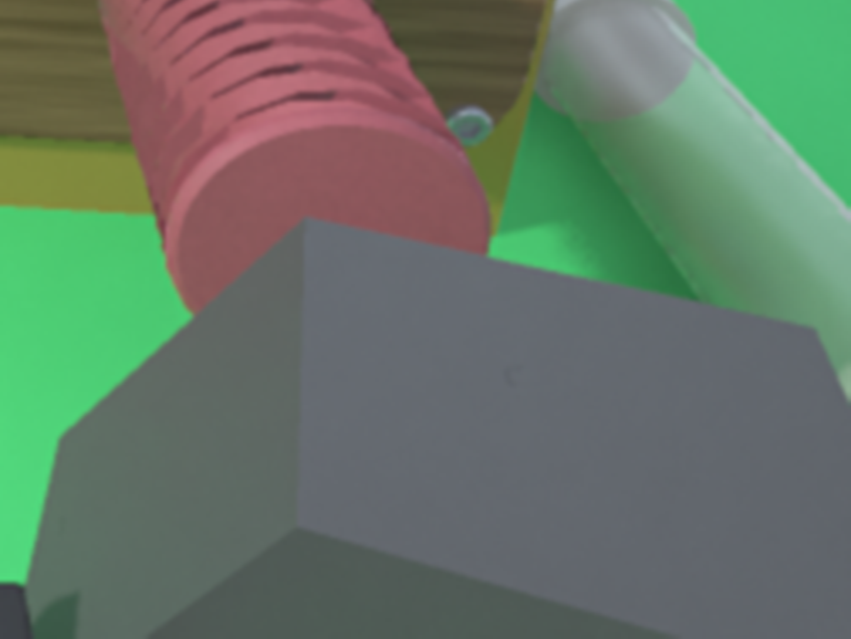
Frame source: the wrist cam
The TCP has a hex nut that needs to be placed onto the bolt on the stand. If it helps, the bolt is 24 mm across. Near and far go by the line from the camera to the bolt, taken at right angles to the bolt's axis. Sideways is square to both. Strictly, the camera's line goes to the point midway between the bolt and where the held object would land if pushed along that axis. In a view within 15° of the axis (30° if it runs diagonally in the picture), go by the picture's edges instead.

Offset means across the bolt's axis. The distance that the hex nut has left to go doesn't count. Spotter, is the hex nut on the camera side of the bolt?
Yes
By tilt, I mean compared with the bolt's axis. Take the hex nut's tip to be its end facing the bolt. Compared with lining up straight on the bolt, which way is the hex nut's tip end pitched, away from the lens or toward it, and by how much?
Away from the lens, 8°
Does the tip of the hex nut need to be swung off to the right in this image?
No.
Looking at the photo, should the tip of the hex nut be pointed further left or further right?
It should be pointed further left.
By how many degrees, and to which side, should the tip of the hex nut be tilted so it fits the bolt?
14° to the left
